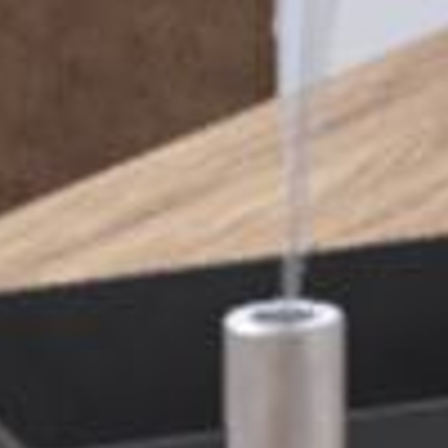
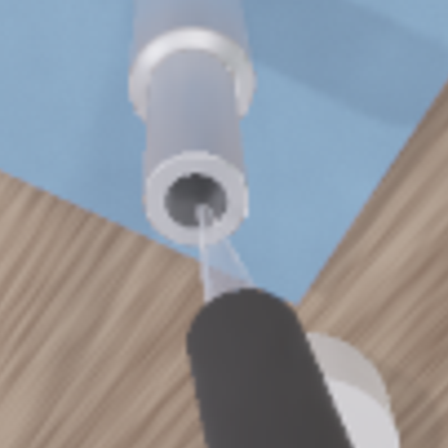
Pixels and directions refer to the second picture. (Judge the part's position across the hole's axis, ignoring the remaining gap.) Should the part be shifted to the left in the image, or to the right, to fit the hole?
It should be shifted to the left.
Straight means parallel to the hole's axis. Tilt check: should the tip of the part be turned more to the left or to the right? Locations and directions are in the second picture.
right
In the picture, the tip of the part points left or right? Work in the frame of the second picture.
left
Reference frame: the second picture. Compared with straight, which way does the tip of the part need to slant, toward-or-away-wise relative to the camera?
Toward the camera
